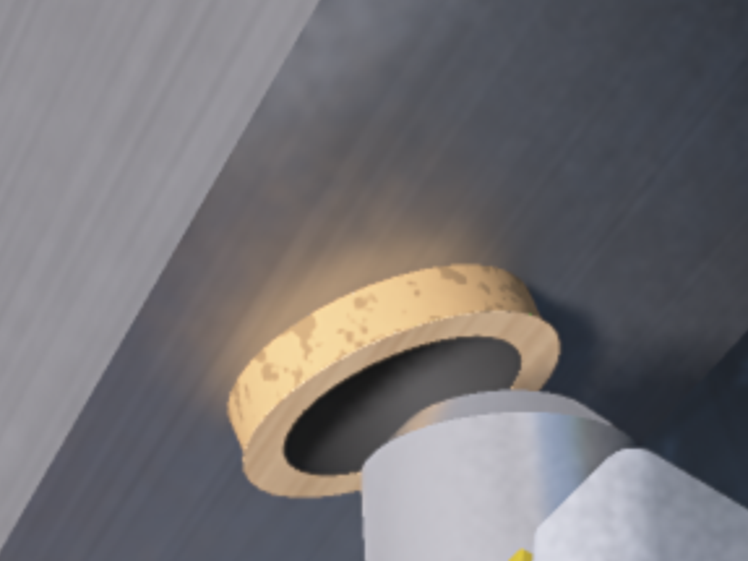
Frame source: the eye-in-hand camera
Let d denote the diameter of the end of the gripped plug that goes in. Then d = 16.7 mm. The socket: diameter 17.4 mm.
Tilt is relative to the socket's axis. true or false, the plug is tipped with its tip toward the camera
false

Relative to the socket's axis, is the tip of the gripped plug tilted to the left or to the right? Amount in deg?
19 deg right

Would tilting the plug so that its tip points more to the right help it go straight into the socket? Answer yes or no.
no

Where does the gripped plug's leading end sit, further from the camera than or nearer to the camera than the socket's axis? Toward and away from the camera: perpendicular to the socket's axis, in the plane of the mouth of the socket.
Nearer

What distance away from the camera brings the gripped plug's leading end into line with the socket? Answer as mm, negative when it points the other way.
14.4

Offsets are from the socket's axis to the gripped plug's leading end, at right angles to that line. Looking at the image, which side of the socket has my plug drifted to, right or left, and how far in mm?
Right, 4.8 mm

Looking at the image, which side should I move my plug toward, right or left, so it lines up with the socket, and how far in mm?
Left, 4.8 mm

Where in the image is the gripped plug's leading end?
(497, 430)

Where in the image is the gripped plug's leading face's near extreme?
(483, 392)

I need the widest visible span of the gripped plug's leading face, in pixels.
193

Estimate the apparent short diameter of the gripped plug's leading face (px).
76

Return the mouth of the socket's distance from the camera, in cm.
15.5 cm

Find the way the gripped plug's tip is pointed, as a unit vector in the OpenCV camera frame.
[-0.10, -0.92, 0.38]

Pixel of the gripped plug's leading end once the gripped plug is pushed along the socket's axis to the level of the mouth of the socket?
(433, 292)

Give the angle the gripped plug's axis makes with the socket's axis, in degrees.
19
